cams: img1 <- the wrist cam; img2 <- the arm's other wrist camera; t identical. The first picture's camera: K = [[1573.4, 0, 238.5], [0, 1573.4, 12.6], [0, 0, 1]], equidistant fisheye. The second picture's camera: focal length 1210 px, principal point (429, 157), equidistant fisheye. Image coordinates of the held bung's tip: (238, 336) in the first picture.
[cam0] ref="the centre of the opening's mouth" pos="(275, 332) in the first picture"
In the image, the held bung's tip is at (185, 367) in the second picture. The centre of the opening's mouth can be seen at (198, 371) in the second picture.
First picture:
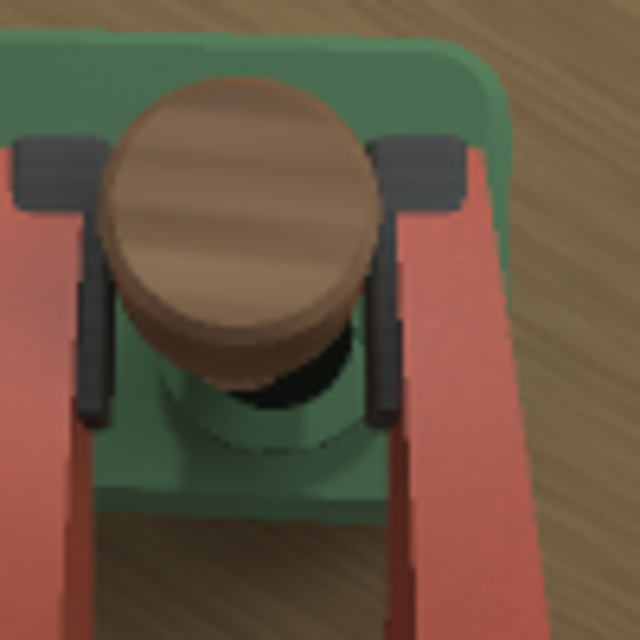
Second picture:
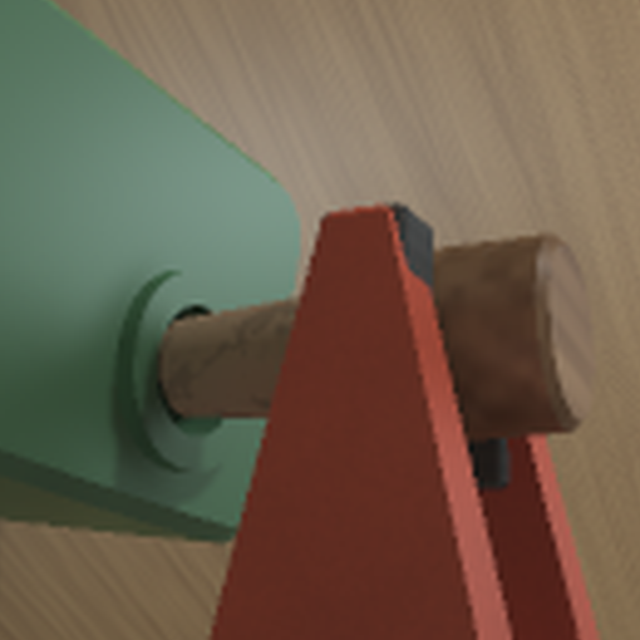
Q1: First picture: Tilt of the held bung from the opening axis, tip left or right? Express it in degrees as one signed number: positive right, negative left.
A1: -5
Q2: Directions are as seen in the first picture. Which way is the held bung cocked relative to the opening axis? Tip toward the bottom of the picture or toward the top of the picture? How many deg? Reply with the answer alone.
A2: Down, 5°
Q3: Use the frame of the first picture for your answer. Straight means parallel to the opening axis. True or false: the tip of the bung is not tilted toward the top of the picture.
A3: True
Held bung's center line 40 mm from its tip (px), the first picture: (238, 205)
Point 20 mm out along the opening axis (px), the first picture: (259, 298)
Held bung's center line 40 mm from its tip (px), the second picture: (566, 332)
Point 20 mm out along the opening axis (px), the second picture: (364, 369)
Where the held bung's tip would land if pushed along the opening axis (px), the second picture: (179, 367)
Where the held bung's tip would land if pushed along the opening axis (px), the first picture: (239, 337)
